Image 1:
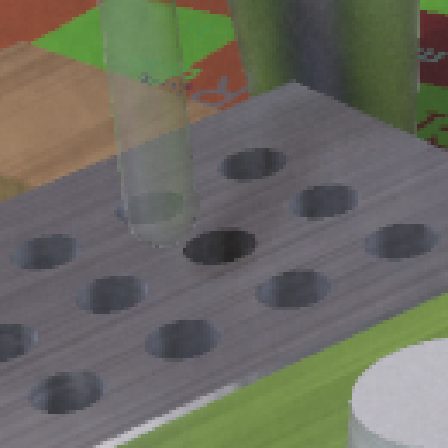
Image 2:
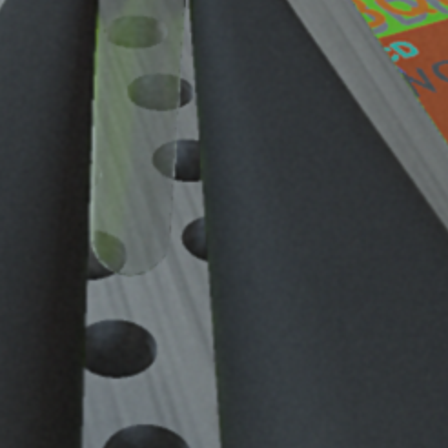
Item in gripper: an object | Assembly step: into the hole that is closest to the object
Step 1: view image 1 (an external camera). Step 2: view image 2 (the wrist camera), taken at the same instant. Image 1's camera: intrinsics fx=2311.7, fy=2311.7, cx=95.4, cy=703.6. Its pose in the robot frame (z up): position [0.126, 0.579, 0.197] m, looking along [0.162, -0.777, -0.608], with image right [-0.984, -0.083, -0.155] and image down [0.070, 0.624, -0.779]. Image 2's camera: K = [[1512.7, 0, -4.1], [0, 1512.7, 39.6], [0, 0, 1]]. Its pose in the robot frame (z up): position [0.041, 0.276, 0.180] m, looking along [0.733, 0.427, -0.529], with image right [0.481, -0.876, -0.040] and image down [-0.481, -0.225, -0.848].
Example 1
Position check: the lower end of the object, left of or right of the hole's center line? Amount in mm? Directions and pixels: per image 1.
left, 0.4 mm
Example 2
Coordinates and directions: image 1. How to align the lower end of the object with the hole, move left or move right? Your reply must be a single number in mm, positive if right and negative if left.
+0.4
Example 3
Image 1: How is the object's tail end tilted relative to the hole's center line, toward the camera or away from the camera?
away
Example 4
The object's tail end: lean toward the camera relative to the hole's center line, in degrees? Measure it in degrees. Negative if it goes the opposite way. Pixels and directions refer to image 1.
-2
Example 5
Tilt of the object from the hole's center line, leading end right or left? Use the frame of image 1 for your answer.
left
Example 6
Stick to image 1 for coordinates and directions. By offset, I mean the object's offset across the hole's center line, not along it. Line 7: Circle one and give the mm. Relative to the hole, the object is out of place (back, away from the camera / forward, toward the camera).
Back, away from the camera, 1.5 mm
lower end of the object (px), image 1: (165, 243)
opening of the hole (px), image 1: (183, 339)
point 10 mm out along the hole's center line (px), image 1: (172, 266)
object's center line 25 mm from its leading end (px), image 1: (141, 40)
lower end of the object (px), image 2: (129, 265)
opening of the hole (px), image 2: (115, 348)
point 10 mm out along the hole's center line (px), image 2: (115, 281)
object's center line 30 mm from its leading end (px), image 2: (139, 40)
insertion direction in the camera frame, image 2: [0.04, 0.85, 0.53]
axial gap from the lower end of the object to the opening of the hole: 12.5 mm
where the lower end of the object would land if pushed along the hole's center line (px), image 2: (128, 348)
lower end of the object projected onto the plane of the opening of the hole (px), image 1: (179, 334)
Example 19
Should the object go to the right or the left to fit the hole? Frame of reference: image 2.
It should go to the left.
